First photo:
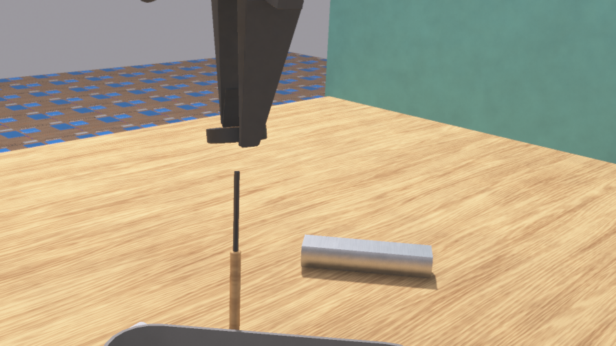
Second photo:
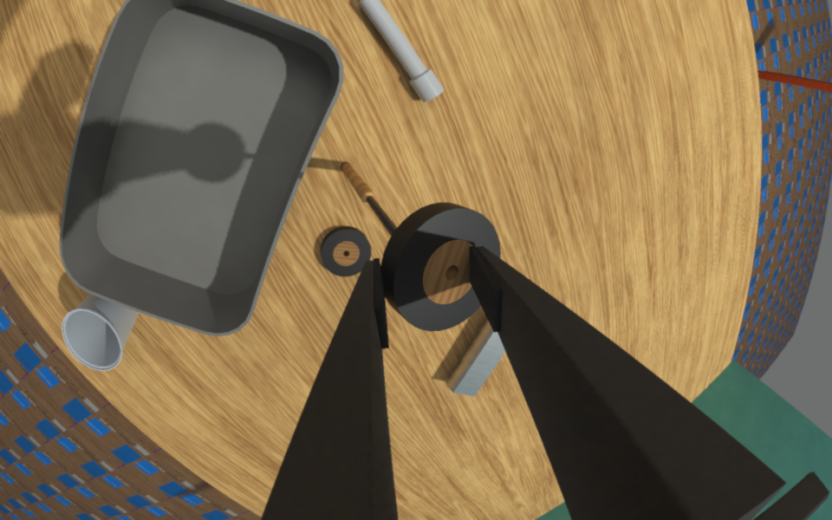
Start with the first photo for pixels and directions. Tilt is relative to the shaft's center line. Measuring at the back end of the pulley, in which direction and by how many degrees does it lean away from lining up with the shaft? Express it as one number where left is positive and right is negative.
+6°
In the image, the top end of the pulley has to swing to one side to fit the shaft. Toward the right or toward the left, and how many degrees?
Toward the right, 6°
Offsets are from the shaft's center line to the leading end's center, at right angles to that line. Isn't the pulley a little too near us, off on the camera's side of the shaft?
No
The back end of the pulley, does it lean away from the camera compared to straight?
Yes
